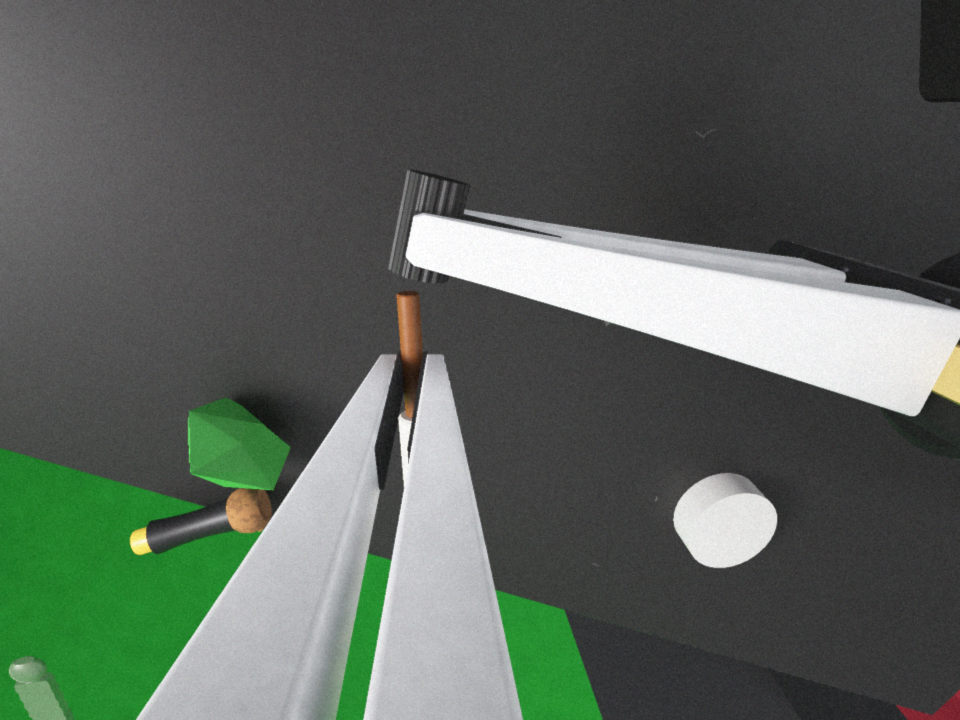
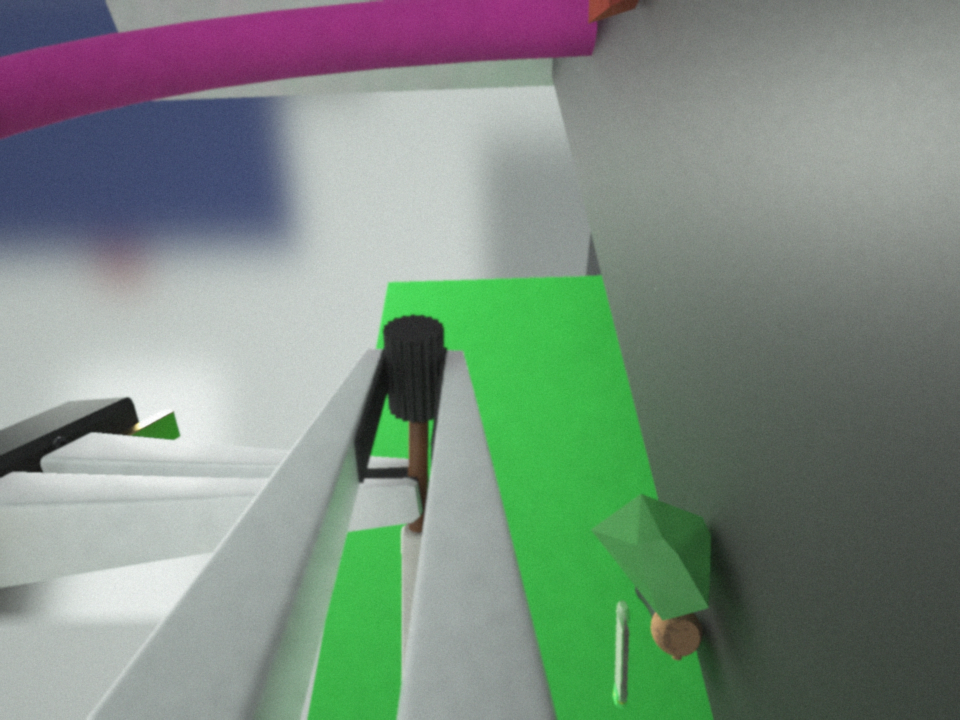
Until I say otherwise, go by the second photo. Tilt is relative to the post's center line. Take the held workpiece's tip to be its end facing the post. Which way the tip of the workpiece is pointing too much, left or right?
It points too much to the right.
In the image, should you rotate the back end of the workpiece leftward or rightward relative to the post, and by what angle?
Rightward, 2°
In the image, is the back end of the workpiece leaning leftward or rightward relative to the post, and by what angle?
Leftward, 2°
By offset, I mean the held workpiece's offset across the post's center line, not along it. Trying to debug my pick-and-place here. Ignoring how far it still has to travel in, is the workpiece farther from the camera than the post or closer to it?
Closer
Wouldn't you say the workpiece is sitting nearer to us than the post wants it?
Yes
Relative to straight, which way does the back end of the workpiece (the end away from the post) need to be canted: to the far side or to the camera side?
Far side
